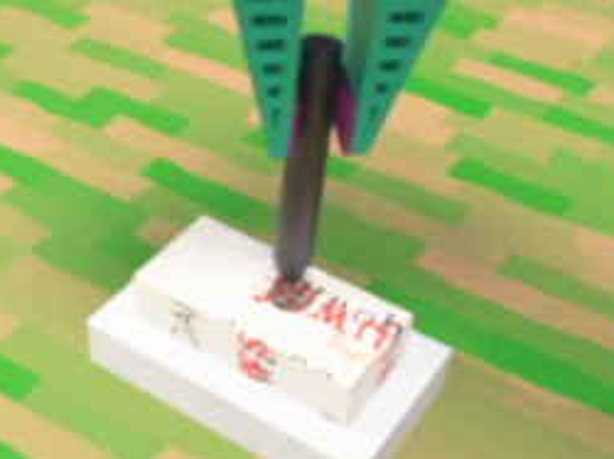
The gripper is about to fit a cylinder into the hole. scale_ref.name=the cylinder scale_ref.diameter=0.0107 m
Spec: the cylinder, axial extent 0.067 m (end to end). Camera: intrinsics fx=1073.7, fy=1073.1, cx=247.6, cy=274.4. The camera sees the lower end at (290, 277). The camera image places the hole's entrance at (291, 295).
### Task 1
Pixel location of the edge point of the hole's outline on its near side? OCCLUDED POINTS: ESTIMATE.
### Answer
(289, 313)
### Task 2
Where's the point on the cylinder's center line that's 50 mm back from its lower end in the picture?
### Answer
(312, 107)
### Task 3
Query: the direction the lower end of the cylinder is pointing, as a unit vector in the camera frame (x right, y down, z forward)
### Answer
[-0.09, 0.81, 0.58]
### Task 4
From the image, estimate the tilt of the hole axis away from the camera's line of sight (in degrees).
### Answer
45.8°
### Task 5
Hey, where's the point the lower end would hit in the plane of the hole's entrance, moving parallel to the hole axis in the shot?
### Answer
(289, 281)
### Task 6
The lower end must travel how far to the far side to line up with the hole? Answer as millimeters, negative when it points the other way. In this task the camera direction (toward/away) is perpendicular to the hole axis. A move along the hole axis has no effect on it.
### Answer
-5
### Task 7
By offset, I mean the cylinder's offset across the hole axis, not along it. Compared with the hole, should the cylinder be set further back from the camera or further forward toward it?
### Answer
Further forward
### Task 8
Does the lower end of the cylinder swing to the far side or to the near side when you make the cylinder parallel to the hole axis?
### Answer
Far side
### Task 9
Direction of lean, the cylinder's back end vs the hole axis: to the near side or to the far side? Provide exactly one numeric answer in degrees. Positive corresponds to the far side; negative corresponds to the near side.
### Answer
8.0
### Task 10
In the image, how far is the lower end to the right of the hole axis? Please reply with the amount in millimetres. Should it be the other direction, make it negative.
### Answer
-1
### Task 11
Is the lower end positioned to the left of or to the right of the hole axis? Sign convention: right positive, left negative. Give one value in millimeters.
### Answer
-1
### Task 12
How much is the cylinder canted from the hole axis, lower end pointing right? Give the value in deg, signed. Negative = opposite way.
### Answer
-2.2
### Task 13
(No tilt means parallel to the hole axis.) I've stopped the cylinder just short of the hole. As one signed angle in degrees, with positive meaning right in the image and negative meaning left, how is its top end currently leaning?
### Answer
2.2°
